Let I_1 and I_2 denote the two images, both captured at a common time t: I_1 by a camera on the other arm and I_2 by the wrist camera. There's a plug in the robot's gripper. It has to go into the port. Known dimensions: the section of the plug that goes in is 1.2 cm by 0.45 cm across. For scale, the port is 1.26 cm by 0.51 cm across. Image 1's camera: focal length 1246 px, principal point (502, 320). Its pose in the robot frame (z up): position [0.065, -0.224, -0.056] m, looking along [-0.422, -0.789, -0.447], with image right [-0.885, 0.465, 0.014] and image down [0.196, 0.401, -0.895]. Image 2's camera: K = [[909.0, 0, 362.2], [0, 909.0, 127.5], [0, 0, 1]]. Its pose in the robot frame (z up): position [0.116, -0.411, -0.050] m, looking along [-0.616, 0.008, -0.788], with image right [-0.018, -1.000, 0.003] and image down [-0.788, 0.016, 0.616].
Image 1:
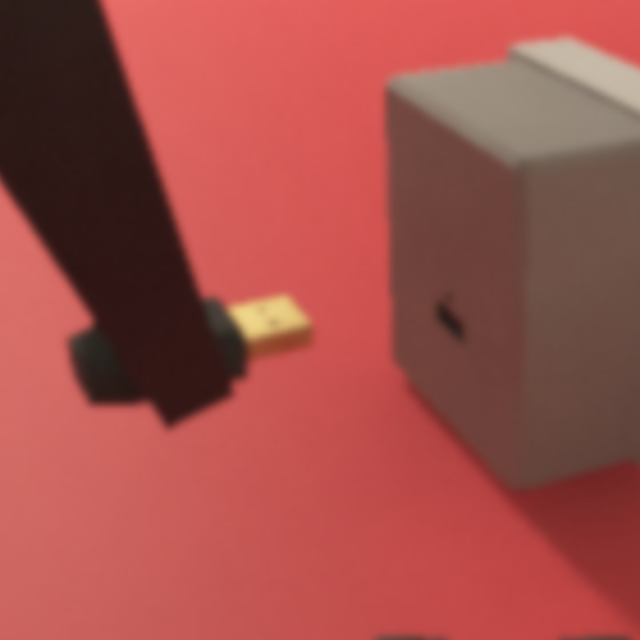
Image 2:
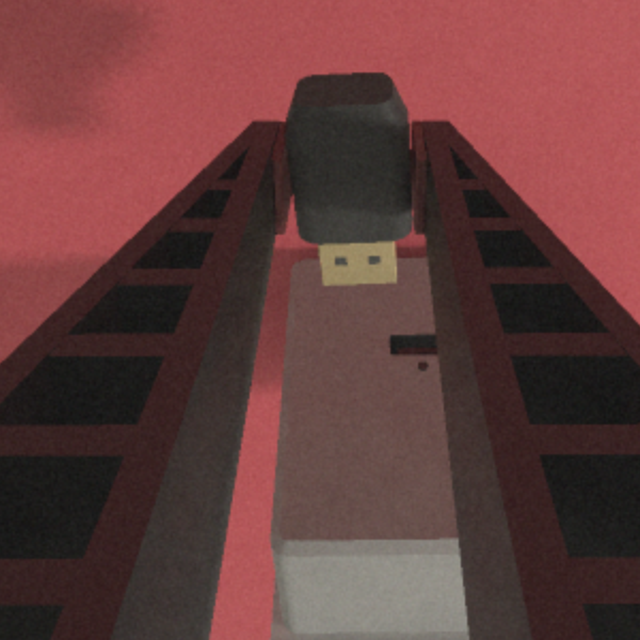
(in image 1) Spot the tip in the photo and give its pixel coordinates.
(299, 320)
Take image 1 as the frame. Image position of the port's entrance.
(449, 321)
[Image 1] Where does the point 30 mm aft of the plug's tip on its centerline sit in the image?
(124, 360)
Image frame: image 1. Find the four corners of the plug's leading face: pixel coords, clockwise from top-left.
(286, 295), (312, 323), (313, 347), (287, 318)
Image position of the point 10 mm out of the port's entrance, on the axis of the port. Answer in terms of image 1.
(402, 331)
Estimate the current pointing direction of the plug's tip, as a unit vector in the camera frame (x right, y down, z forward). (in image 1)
[0.87, -0.21, 0.45]
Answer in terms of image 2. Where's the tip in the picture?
(359, 274)
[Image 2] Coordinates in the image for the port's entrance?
(421, 344)
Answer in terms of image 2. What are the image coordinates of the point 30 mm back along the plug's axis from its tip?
(347, 131)
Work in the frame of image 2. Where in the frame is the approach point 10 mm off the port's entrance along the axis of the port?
(422, 310)
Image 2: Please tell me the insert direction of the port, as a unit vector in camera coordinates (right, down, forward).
[0.02, 0.79, 0.62]
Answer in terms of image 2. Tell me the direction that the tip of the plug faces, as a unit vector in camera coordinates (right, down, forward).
[0.06, 0.79, 0.62]
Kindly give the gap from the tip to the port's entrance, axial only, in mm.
34.0 mm
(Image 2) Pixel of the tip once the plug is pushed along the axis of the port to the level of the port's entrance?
(363, 400)
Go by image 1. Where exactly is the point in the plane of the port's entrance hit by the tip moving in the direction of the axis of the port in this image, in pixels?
(476, 284)
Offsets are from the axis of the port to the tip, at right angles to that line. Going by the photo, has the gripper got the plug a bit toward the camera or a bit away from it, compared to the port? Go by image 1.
A bit toward the camera, 16.2 mm.
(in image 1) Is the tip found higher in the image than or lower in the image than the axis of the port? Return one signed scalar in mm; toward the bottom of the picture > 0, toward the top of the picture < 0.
-5.7
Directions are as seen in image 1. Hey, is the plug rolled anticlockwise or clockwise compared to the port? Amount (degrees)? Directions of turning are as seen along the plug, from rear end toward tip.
Clockwise, 0.3°
